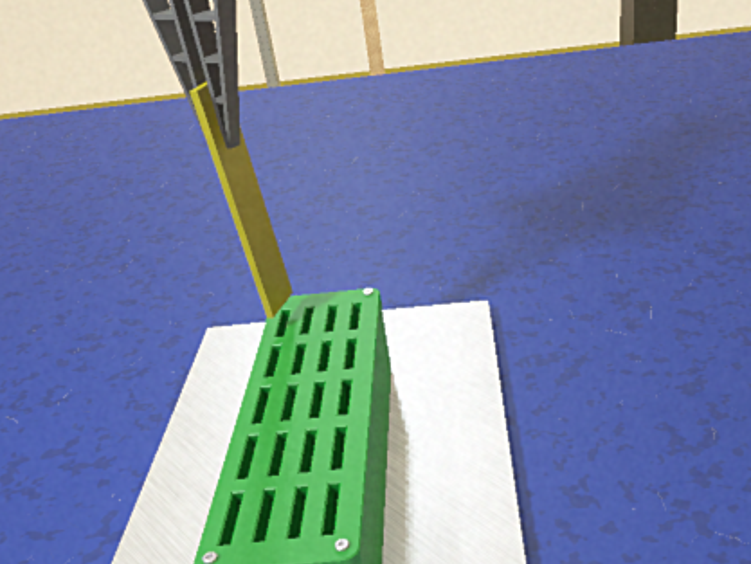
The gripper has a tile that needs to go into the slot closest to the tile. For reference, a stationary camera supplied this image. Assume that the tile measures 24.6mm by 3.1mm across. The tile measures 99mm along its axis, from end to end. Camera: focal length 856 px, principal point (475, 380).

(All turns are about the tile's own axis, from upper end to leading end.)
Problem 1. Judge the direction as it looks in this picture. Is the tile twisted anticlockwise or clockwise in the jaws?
Anticlockwise

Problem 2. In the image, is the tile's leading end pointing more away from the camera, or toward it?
Away
